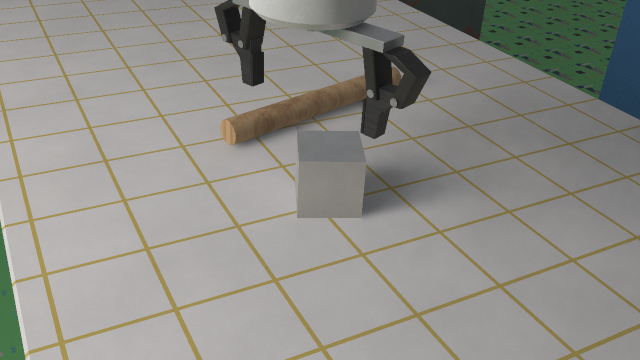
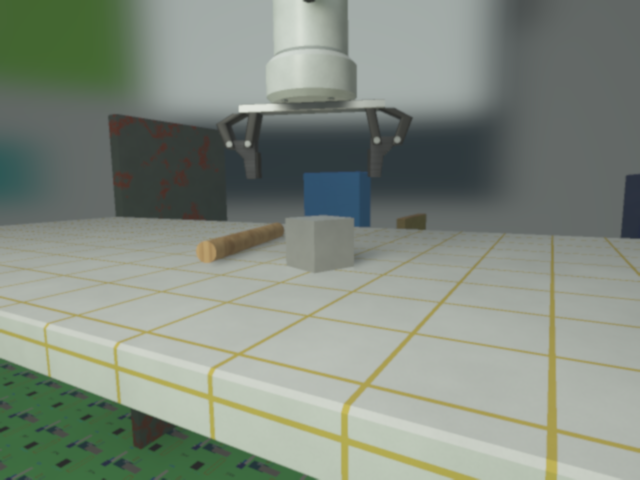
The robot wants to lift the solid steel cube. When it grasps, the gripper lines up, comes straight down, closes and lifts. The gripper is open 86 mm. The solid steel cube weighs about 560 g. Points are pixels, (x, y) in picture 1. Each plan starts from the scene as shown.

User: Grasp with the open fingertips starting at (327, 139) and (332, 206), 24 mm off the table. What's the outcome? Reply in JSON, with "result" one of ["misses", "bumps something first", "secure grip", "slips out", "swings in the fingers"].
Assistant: {"result": "secure grip"}

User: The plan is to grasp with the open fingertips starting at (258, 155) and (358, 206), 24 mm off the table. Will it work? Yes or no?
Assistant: No

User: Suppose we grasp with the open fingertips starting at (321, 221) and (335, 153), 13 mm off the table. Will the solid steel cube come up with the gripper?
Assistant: Yes

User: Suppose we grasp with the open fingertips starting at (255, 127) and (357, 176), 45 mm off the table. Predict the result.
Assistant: The fingers miss it, and close on air.

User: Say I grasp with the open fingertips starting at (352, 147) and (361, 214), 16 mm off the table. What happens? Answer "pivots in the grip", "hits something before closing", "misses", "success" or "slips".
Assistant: success

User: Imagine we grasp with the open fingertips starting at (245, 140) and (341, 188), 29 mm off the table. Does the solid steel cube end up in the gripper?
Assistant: No.

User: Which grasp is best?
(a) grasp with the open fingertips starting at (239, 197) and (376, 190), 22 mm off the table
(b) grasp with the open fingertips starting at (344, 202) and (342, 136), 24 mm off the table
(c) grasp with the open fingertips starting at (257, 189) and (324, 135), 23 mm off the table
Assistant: (b)
